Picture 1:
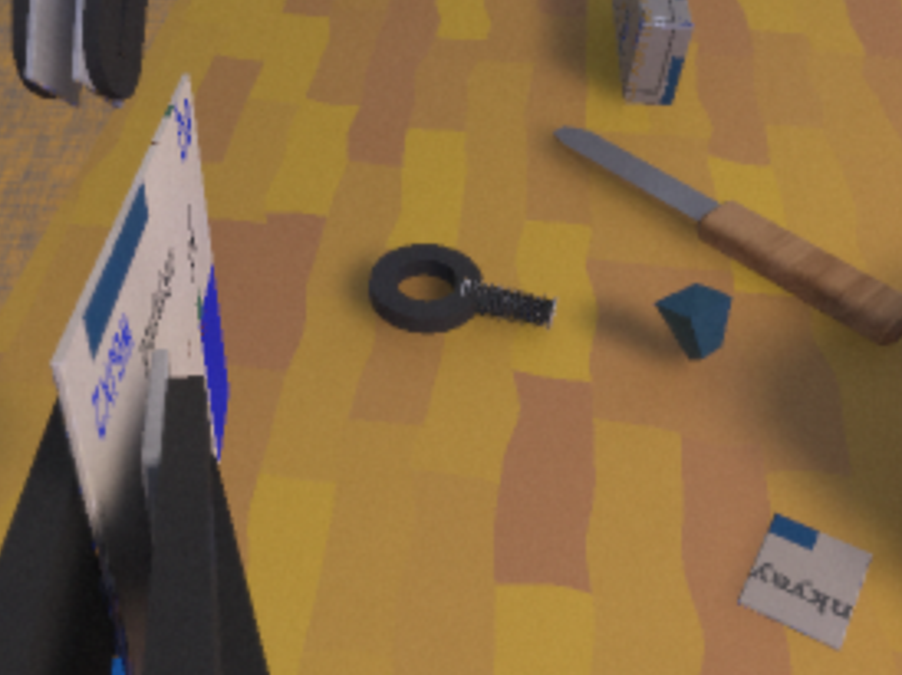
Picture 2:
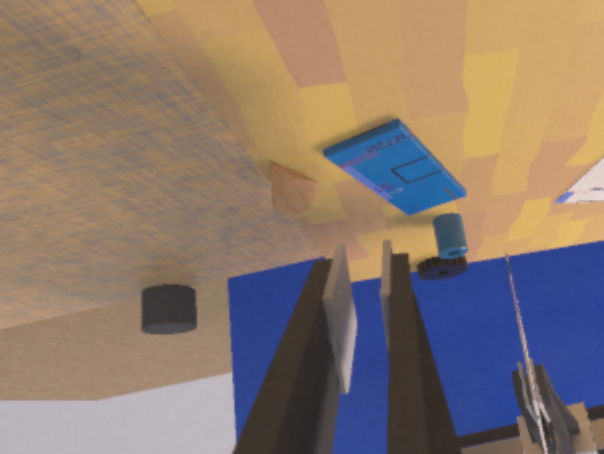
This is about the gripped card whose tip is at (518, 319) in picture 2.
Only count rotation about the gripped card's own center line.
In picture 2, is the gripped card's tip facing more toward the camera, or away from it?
Toward
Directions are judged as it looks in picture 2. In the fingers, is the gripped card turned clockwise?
Yes
